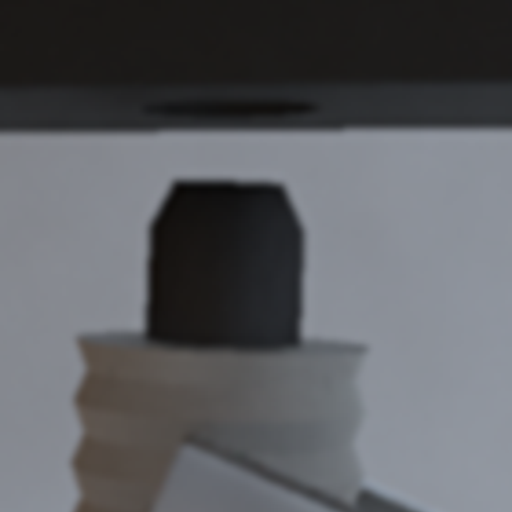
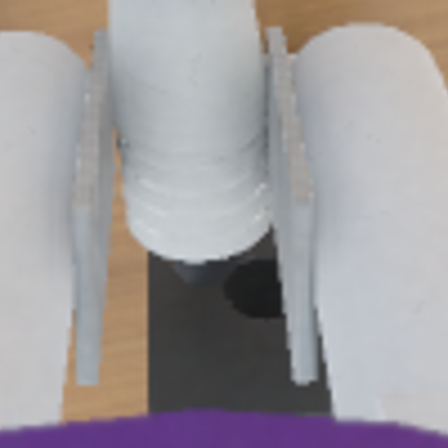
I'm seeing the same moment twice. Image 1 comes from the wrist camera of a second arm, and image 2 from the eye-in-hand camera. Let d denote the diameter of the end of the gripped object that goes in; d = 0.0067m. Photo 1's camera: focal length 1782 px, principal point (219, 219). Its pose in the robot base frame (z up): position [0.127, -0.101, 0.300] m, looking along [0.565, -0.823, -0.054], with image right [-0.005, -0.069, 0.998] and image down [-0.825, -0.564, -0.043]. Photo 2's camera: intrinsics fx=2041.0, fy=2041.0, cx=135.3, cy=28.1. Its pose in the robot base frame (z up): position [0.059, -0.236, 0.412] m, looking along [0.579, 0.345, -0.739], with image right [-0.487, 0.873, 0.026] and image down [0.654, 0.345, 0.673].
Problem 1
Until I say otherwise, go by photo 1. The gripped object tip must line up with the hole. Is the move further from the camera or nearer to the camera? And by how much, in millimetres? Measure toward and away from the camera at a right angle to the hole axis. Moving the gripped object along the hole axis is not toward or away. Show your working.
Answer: Photo 1: leading end at (229, 180), hole at (229, 109)
Photo 2: leading end at (206, 267), hole at (265, 286)
Let g be the gap along the axis, d the offset away from photo 1's camera, and s the offset to the right in photo 1
s ≈ -0.1 mm
In photo 1 it looks 3.0 mm out along the axis: 0.99 g + 0.1 d = 3.0
In photo 2 it looks -5.0 mm across the axis (right is positive): -1.0 d + 0.01 s = -5.0
Solving: g = 2.5 mm, d = 5.0 mm
=> Nearer, 5.0 mm
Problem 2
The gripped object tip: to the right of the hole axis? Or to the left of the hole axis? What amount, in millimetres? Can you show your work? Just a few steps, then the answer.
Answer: Leading end at (229, 180), hole at (229, 109)
Gap along the axis ≈ 2.6 mm
Pushed straight in, it lands at (228, 121)
Its miss has a component of 1.4 px to the left
Scale that way ≈ 24.14 px/mm
Offset = 1.4 / 24.14 = 0.1 mm
=> Left, 0.1 mm
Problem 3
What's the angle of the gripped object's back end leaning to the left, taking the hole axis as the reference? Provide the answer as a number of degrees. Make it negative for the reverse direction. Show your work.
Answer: Leading end at (229, 180)
10 mm back along its center line: (219, 414)
If it were straight, that would be at (230, 415)
The difference has a component of 11.2 px to the left
At about 23.43 px/mm, that's 11.2 / 23.43 = 0.5 mm
Its back end leans asin(0.5 / 10) = 3° that way, so its leading end points to the right
=> 3
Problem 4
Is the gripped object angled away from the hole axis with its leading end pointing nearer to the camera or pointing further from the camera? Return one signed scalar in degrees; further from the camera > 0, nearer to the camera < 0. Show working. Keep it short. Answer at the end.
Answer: Leading end at (229, 180)
10 mm back along its center line: (219, 414)
If it were straight, that would be at (230, 415)
The difference has a component of 0.7 px further from the camera
At about 1.67 px/mm, that's 0.7 / 1.67 = 0.4 mm
Its back end leans asin(0.4 / 10) = 2° that way, so its leading end points nearer to the camera
=> -2
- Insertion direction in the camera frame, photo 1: [-0.01, -1.00, 0.04]
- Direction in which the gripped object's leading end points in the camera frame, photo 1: [0.04, -1.00, 0.00]
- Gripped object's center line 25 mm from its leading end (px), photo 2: (184, 40)
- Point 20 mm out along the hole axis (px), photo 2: (262, 119)
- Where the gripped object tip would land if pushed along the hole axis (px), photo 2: (207, 287)
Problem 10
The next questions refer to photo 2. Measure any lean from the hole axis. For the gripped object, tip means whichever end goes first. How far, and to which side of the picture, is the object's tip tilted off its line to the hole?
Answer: 2° to the right
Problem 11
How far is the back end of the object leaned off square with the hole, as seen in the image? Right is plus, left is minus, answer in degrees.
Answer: -2°
